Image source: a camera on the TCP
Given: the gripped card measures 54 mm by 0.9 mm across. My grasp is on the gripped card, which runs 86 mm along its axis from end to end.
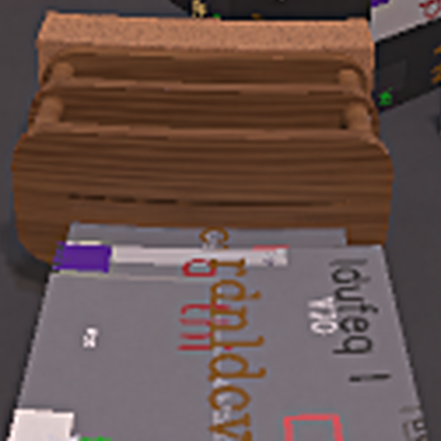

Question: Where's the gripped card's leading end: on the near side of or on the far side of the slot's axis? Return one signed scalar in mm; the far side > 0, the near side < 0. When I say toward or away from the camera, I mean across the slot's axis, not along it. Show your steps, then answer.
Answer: Leading end at (219,250), slot at (208,203)
Gap along the axis ≈ 27.2 mm
Pushed straight in, it lands at (220,166)
Its miss has a component of 37.9 px to the near side
Scale that way ≈ 3.98 px/mm
Offset = 37.9 / 3.98 = 9.5 mm
Answer: -9.5
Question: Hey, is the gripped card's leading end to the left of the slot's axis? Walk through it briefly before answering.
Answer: Leading end at (219,250), slot at (208,203)
Gap along the axis ≈ 27.2 mm
Pushed straight in, it lands at (220,166)
Its miss has a component of 11.7 px right
Scale that way ≈ 5.2 px/mm
Offset = 11.7 / 5.2 = 2.2 mm
Answer: No
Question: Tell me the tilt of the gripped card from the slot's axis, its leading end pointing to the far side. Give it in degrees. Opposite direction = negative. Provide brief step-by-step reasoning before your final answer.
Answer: Leading end at (219,250)
30 mm back along its center line: (219,370)
If it were straight, that would be at (219,370)
The difference has a component of 0.0 px to the near side
At about 4.4 px/mm, that's 0.0 / 4.4 = 0.0 mm
Its tail end leans asin(0.0 / 30) = 0° that way
Answer: 0
